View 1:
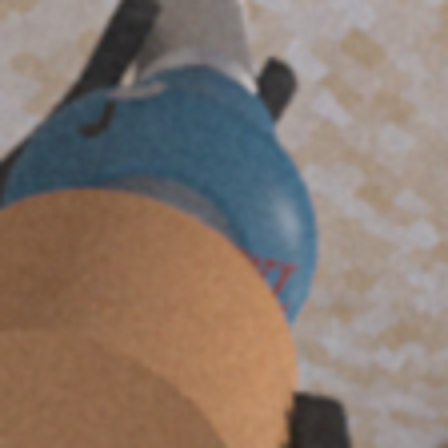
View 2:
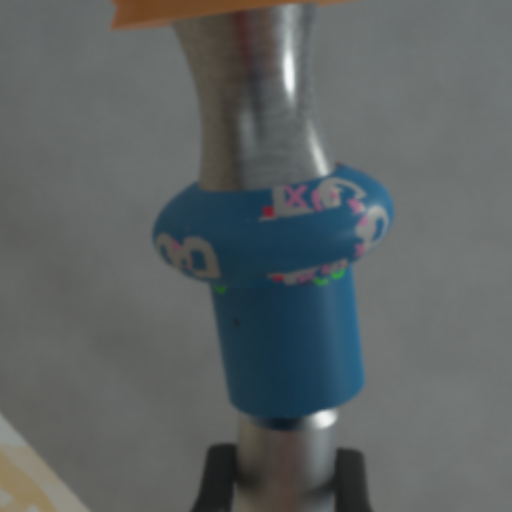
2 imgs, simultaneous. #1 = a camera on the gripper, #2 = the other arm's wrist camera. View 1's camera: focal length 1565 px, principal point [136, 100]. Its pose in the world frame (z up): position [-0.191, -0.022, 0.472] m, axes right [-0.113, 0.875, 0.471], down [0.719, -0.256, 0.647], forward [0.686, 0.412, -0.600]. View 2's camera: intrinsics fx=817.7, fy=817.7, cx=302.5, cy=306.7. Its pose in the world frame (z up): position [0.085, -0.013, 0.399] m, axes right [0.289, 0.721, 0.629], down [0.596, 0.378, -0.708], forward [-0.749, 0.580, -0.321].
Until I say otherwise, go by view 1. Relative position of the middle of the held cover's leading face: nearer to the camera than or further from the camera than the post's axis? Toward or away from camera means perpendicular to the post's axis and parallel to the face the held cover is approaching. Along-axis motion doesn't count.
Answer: Further
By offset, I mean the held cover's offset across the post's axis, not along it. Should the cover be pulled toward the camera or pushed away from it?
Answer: pulled
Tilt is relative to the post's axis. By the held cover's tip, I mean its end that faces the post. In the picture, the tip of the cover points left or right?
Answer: right
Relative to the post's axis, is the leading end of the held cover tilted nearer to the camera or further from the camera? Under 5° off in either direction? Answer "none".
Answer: none
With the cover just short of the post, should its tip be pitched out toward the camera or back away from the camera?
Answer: Out toward the camera
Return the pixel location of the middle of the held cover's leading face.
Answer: [194, 146]
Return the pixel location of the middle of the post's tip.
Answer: [195, 111]
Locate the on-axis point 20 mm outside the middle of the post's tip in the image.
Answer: [198, 166]
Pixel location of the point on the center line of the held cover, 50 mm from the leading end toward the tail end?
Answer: [133, 297]
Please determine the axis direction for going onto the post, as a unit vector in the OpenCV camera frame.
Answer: [0.01, -0.38, 0.93]
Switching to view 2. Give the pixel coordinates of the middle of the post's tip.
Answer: [288, 401]
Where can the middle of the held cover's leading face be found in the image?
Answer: [296, 387]
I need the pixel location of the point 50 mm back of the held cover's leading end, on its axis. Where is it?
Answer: [259, 121]
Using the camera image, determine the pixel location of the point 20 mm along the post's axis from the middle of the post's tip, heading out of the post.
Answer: [292, 302]
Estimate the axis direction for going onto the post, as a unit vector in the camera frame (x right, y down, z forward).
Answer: [-0.05, 0.96, 0.27]
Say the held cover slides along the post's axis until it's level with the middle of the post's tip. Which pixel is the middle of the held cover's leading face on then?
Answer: [295, 408]
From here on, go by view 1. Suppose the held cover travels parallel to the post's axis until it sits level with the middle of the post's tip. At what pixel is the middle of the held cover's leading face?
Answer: [193, 135]
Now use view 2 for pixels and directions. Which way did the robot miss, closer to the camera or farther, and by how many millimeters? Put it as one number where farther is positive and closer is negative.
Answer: -3.6 mm
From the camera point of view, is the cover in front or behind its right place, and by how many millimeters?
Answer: In front, 3.6 mm
